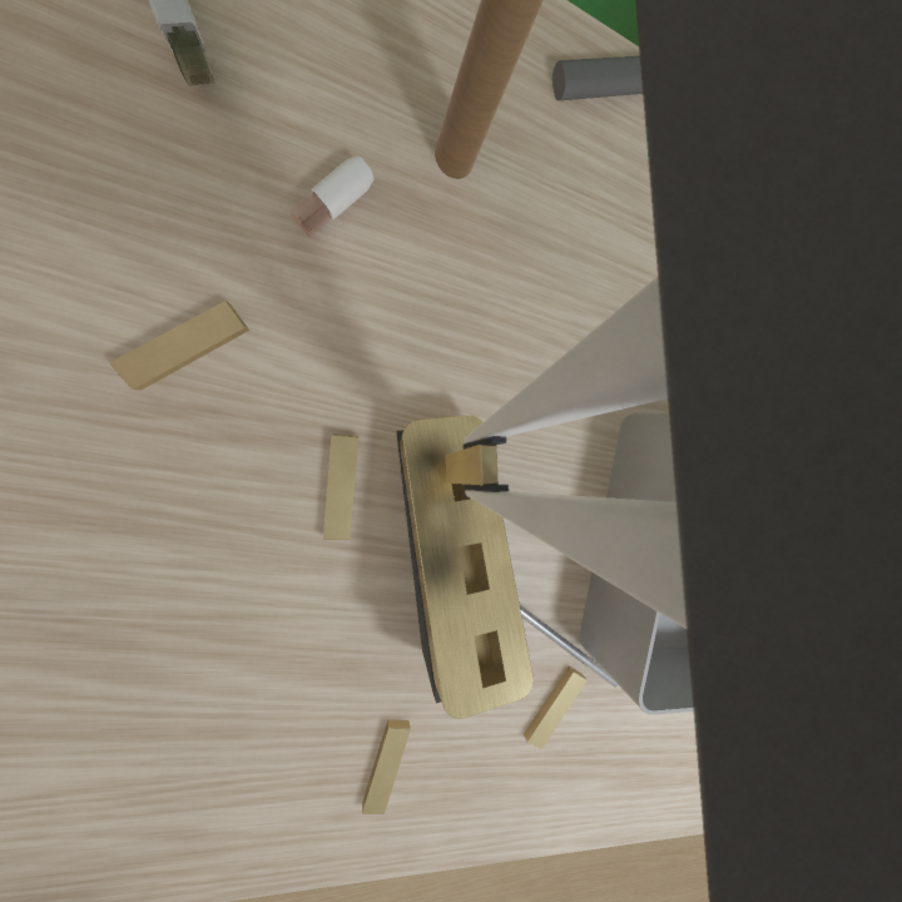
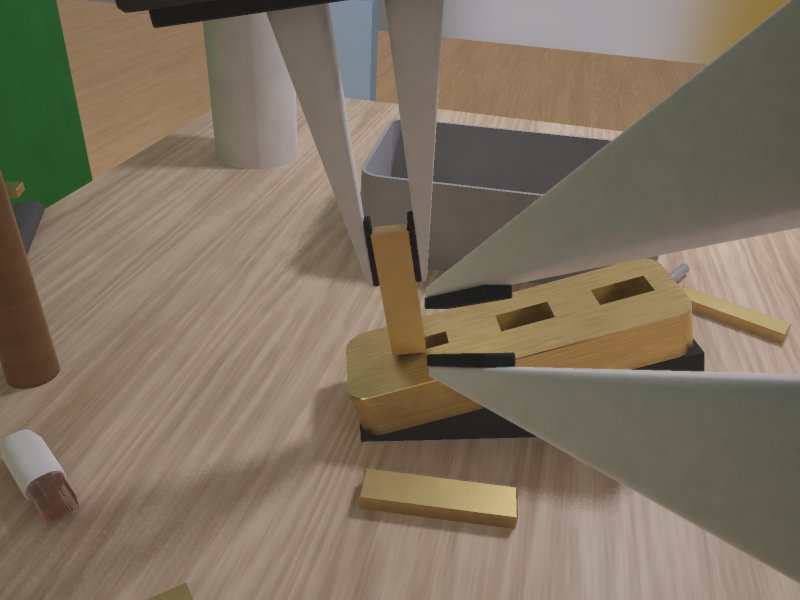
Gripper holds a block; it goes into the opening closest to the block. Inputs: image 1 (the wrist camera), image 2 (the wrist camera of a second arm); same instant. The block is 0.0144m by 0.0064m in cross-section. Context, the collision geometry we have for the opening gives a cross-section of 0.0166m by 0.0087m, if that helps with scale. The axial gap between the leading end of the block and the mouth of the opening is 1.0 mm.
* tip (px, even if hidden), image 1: [451, 468]
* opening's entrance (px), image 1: [459, 484]
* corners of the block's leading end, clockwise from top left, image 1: [446, 456], [456, 456], [457, 481], [447, 481]
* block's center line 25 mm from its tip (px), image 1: [464, 467]
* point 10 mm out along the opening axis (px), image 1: [464, 482]
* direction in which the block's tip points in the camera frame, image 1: [-0.23, 0.08, 0.97]
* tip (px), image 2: [409, 349]
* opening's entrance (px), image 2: [428, 342]
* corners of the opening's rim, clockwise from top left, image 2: [409, 341], [445, 331], [448, 342], [411, 353]
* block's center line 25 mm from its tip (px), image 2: [401, 301]
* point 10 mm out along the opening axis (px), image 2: [423, 323]
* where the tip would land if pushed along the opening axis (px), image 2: [409, 351]
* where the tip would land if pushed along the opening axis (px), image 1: [451, 469]
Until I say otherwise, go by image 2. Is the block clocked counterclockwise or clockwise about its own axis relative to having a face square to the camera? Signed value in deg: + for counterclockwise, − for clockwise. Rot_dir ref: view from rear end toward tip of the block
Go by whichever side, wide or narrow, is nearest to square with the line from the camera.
-6.0
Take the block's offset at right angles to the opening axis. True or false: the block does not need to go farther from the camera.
False
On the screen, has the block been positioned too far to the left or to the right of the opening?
It has been positioned too far to the left.
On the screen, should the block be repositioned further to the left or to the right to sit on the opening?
It should be repositioned further to the right.
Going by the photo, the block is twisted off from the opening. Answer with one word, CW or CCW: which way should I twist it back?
CCW
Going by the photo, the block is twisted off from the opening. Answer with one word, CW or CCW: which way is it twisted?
CW
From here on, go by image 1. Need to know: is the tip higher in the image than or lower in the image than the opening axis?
higher
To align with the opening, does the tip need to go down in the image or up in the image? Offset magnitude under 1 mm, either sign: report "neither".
down
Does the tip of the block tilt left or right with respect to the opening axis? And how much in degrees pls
1.0° left
